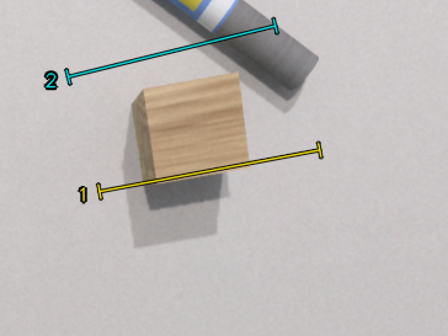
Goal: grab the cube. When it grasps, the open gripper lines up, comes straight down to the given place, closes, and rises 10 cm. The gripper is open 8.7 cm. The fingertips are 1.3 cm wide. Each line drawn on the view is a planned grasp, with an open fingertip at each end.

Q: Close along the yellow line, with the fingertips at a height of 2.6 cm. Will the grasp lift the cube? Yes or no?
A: Yes
